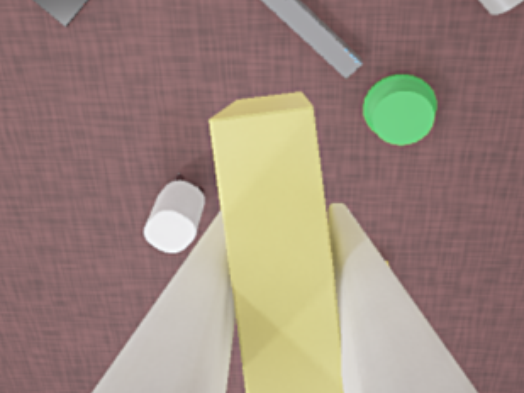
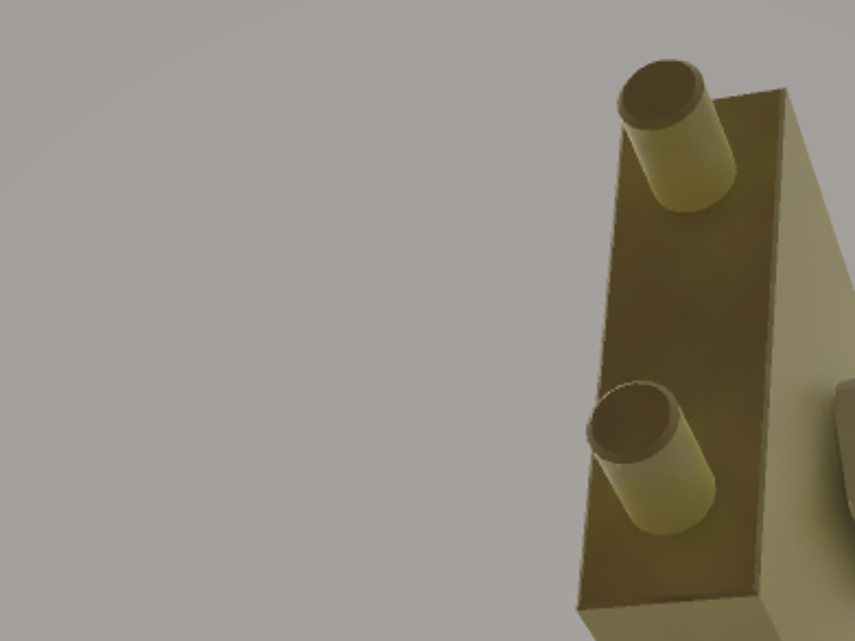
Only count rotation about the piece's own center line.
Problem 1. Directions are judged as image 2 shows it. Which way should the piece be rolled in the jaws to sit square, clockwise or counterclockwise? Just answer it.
Counterclockwise
